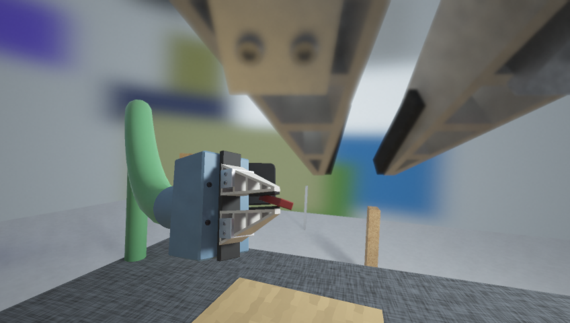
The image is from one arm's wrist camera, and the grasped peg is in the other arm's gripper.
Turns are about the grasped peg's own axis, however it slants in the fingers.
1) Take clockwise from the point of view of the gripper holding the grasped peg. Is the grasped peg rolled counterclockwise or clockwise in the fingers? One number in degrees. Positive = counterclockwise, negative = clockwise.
18

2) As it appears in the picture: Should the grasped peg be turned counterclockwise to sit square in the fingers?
yes

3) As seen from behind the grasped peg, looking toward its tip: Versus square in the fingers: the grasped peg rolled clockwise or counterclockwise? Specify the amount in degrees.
18° counterclockwise
